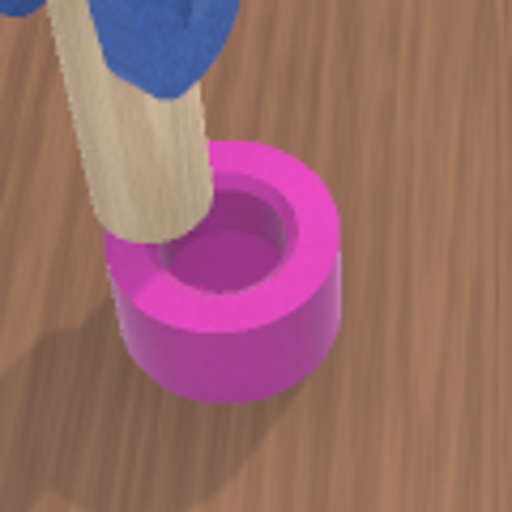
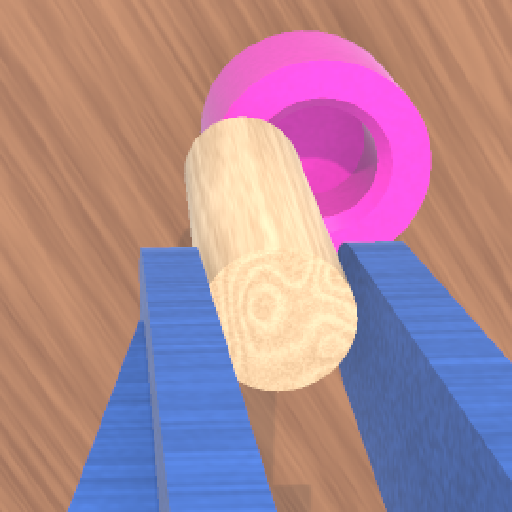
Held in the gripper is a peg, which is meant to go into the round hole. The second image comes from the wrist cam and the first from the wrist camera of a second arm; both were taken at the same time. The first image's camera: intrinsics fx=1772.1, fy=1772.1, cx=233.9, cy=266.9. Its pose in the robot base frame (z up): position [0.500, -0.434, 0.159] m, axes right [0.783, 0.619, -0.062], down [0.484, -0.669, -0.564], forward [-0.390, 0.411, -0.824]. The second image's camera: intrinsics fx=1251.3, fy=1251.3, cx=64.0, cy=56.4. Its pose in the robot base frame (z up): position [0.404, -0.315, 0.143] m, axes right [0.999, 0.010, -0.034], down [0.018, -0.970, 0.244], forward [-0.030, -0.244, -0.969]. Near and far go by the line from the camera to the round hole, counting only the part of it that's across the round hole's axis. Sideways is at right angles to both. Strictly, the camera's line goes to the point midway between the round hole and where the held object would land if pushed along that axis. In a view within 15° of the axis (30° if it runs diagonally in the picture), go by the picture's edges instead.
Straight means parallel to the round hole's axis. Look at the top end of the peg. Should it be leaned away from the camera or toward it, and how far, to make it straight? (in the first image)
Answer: Toward the camera, 2 degrees
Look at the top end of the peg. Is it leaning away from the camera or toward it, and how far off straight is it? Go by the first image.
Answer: Away from the camera, 2 degrees
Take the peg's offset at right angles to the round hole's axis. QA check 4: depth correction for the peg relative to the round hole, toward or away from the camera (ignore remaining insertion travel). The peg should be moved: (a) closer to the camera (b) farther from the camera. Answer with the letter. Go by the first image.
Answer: a
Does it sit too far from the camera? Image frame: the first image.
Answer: Yes.
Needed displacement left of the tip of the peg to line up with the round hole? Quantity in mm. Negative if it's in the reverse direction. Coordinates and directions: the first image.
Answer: -6.3
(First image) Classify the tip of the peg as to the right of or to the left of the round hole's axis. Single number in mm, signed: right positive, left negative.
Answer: -6.3
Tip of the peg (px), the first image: (152, 194)
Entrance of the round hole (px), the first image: (221, 233)
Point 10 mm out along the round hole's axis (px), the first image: (214, 172)
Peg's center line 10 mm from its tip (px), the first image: (141, 131)
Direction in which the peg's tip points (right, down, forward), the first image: [0.07, 0.58, 0.81]
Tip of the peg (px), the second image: (241, 171)
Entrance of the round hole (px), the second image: (320, 166)
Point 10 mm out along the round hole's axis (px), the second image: (336, 199)
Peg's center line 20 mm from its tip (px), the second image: (258, 240)
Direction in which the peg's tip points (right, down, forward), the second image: [0.06, -0.23, 0.97]
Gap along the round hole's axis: 0.5 mm
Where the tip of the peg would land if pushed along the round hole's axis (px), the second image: (241, 170)
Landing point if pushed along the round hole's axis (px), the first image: (153, 197)
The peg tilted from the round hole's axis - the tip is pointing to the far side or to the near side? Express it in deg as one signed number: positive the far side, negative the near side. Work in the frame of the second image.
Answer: +1
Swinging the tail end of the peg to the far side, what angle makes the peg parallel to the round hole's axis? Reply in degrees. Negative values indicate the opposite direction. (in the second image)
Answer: +1
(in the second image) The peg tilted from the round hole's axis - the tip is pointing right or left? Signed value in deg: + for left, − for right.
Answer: -1
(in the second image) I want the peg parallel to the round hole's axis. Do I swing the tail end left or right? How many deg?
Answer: 1° right
